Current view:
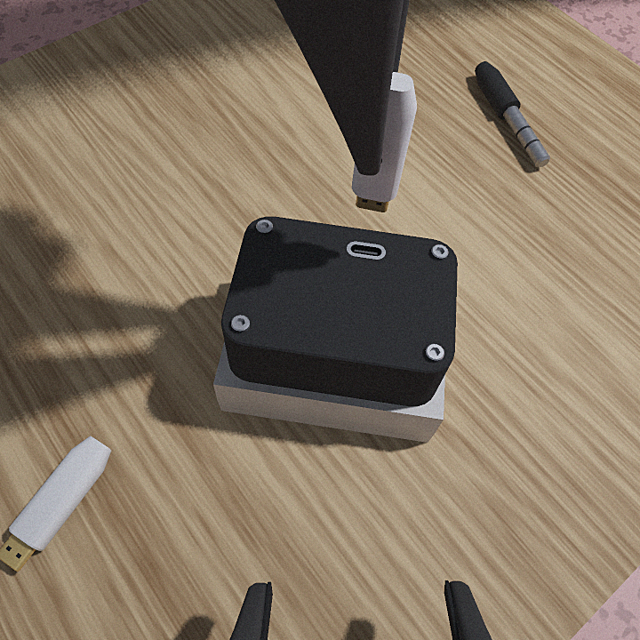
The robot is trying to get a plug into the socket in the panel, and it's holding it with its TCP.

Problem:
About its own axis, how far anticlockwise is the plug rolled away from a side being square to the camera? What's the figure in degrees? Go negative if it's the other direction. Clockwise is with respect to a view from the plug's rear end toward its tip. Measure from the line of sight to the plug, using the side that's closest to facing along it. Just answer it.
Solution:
-2
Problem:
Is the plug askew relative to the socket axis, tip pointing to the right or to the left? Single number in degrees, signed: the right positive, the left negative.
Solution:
0
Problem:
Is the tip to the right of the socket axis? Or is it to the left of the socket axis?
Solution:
left
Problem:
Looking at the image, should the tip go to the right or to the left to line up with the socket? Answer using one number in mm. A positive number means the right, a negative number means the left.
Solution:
1
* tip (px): [371, 207]
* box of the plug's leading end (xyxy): [355, 201, 387, 212]
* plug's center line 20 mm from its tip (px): [381, 151]
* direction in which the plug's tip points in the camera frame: [-0.04, 0.47, 0.88]
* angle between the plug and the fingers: 12°
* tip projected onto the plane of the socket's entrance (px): [363, 250]
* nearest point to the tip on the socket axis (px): [374, 207]
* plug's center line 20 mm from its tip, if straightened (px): [382, 147]
